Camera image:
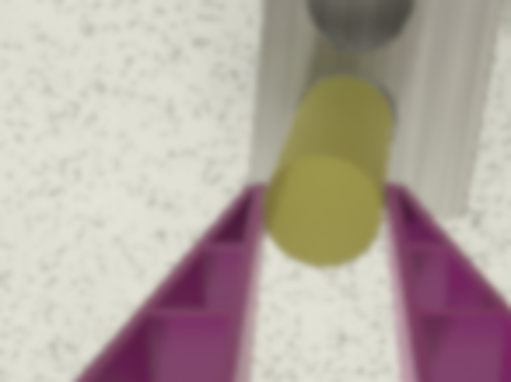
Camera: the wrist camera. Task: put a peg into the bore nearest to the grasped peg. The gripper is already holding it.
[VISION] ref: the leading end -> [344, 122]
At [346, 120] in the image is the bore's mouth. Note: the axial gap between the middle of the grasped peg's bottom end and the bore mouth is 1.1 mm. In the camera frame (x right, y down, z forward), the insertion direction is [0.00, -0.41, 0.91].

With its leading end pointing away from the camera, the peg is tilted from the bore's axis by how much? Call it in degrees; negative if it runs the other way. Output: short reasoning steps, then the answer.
Leading end at [344, 122]
30 mm back along its center line: [329, 180]
If it were straight, that would be at [347, 187]
The difference has a component of 7.7 px towards the camera
At about 5.58 px/mm, that's 7.7 / 5.58 = 1.4 mm
Its back end leans asin(1.4 / 30) = 3° that way, so its leading end points away from the camera
Answer: 3

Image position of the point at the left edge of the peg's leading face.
[296, 123]

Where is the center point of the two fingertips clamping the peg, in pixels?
[325, 202]

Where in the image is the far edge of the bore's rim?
[348, 168]

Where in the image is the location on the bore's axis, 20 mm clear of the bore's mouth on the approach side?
[348, 161]

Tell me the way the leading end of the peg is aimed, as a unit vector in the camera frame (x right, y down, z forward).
[0.10, -0.37, 0.92]

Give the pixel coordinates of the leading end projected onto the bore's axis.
[346, 123]

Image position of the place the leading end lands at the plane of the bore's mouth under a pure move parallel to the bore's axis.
[344, 120]

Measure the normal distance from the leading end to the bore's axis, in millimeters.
0.4
